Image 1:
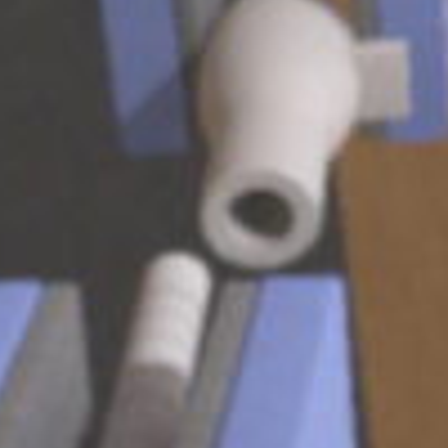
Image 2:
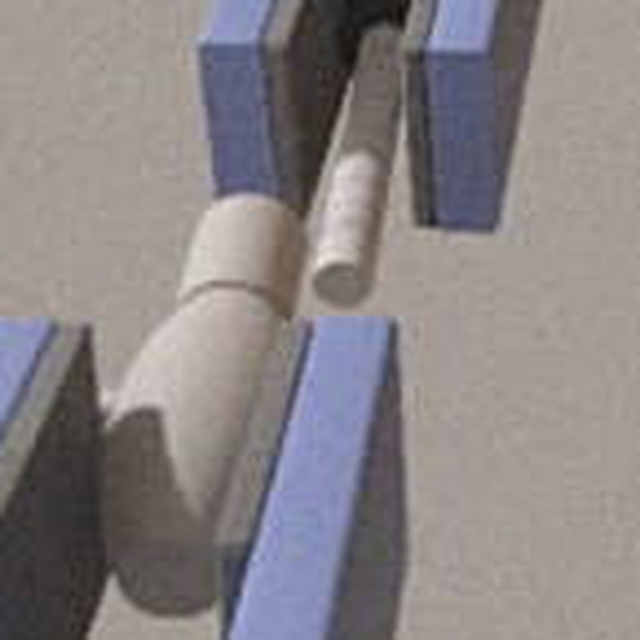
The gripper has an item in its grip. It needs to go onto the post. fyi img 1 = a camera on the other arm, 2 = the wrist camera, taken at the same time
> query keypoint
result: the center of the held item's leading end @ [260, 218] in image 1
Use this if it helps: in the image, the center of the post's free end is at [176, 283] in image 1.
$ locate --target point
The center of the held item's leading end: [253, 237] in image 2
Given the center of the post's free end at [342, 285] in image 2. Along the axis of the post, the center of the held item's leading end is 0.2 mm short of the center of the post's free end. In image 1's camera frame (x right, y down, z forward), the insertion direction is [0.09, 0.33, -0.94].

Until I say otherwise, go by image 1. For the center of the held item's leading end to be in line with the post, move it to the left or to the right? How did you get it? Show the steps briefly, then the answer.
Leading end at [260, 218], post at [176, 283]
Gap along the axis ≈ 0.2 mm
Pushed straight on, it lands at [259, 219]
Its miss has a component of 69.9 px to the right
Scale that way ≈ 12.24 px/mm
Offset = 69.9 / 12.24 = 5.7 mm
So: left
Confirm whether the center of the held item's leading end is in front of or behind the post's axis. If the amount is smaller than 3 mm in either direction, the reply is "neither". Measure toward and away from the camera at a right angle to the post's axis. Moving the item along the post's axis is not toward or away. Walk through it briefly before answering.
Image 1: leading end at [260, 218], post at [176, 283]
Image 2: leading end at [253, 237], post at [342, 285]
Let g be the gap along the axis, d the offset away from image 1's camera, and s the offset to the right in image 1
s ≈ 5.7 mm
In image 1 it looks 6.4 mm out along the axis: 0.52 g - 0.85 d + 0.02 s = 6.4
In image 2 it looks -2.8 mm out along the axis: 0.65 g + 0.68 d + 0.34 s = -2.8
Solving: g = 0.3 mm, d = -7.2 mm
So: in front
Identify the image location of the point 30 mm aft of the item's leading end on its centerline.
[283, 58]
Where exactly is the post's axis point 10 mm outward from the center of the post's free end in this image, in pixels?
[189, 223]
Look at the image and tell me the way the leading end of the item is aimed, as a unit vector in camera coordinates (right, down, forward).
[0.10, 0.34, -0.93]
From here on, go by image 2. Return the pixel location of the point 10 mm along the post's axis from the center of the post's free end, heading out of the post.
[328, 362]
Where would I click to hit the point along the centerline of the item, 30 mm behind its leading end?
[193, 485]
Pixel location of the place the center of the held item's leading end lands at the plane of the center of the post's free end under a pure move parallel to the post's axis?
[254, 236]
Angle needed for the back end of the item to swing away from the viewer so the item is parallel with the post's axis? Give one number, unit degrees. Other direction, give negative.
1
